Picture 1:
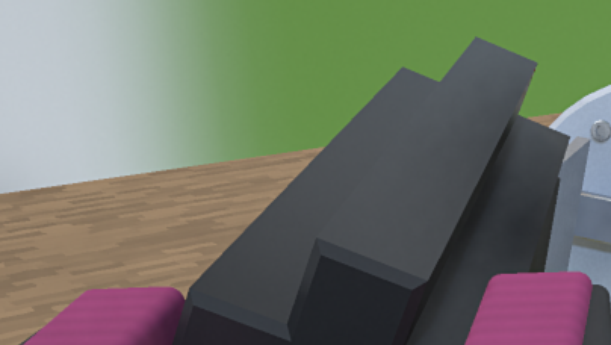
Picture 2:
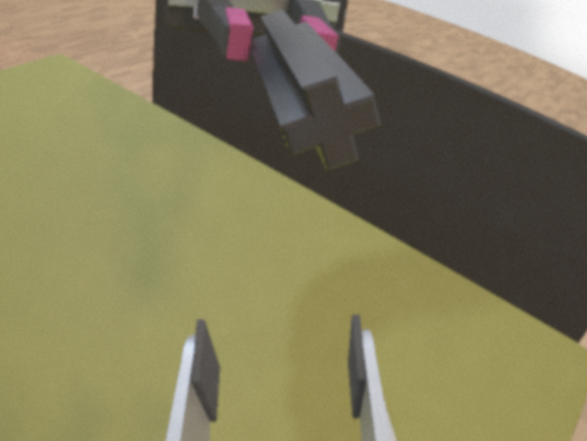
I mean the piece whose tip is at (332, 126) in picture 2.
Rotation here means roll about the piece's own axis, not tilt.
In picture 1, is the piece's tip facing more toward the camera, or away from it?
Away
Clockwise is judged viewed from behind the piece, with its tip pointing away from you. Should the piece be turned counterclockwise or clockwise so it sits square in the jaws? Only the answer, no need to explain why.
Counterclockwise
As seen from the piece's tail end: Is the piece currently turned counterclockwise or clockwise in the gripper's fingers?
Clockwise
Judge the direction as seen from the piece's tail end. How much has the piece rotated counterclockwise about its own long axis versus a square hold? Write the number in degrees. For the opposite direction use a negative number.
-25
